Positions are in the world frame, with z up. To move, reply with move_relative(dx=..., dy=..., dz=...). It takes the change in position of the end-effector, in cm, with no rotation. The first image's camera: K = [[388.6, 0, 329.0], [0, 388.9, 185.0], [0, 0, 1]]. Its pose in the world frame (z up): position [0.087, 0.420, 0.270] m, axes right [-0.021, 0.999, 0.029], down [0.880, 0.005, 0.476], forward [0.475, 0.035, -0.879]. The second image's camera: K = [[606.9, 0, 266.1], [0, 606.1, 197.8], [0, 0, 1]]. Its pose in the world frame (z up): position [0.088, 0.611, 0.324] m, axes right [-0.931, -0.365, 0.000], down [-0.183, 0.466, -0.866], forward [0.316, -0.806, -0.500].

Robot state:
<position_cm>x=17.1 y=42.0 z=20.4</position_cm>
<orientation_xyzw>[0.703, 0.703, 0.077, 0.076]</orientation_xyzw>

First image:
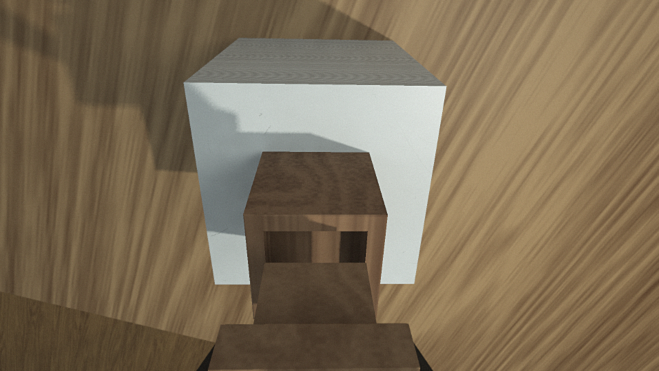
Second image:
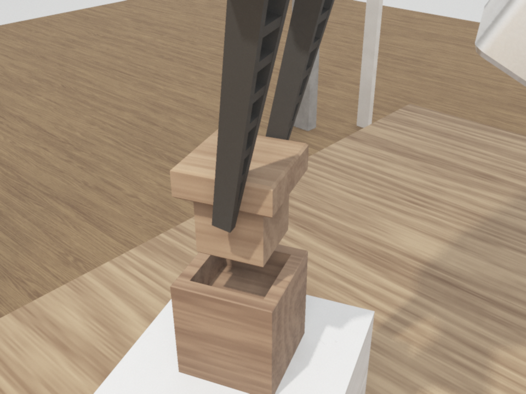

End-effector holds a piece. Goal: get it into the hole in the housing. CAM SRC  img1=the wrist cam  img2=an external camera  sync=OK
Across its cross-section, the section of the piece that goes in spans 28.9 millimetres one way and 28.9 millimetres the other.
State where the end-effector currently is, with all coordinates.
x=17.1 y=42.0 z=20.4

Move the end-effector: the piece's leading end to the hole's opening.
move_relative(dx=0.1, dy=0.0, dz=-1.3)
